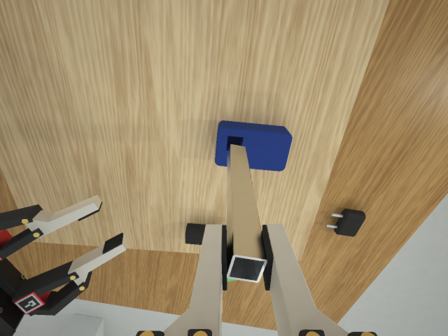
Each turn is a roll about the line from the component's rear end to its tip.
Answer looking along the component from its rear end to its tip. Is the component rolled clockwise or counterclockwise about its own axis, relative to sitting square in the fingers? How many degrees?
Clockwise, 12°
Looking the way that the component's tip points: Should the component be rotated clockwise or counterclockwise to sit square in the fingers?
Counterclockwise
